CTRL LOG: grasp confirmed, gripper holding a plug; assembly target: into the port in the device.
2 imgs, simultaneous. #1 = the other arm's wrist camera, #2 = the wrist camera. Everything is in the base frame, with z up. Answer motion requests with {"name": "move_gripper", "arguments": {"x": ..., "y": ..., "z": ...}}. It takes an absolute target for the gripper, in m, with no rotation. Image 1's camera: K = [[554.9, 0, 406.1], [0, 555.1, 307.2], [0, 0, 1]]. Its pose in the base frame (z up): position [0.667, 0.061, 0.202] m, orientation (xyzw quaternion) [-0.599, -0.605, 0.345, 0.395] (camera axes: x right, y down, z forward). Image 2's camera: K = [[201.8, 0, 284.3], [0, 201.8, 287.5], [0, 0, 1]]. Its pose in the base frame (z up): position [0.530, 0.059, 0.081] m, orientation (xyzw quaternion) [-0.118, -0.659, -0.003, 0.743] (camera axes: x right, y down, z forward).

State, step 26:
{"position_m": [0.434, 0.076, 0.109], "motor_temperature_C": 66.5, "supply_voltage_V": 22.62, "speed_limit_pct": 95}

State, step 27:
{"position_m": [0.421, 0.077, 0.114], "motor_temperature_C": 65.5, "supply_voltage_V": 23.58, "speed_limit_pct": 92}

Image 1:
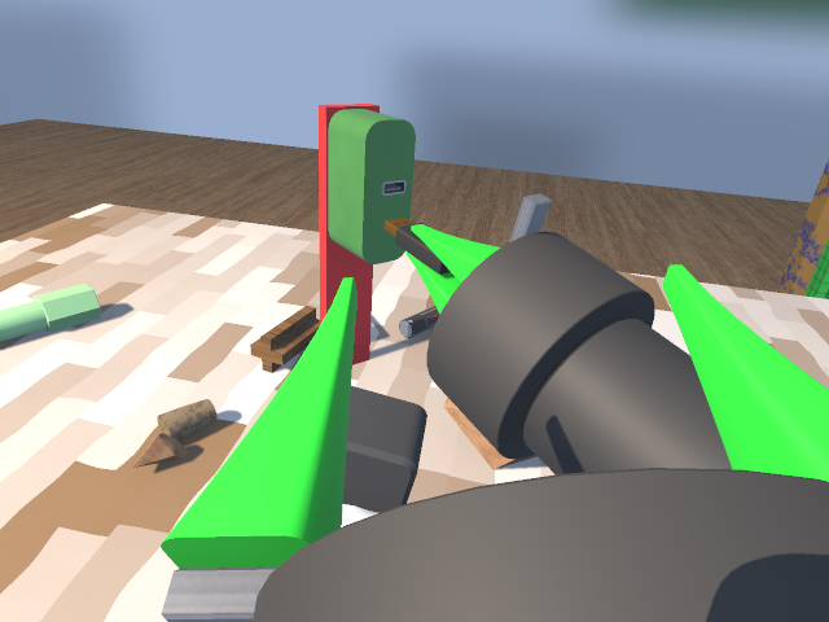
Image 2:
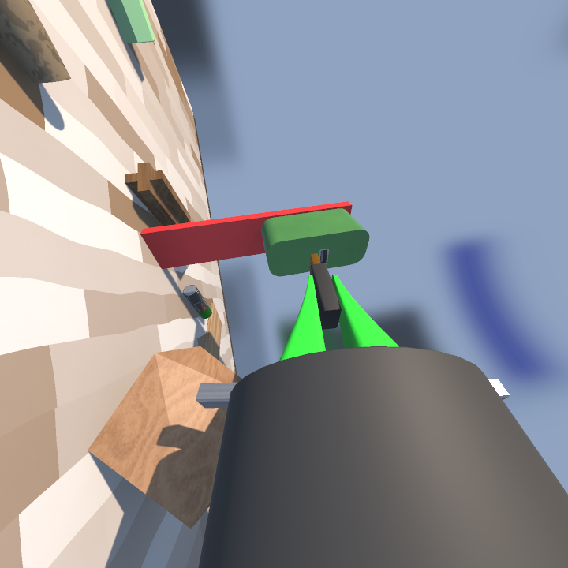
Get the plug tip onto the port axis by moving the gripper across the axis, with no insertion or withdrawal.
{"name": "move_gripper", "arguments": {"x": 0.415, "y": 0.085, "z": 0.127}}
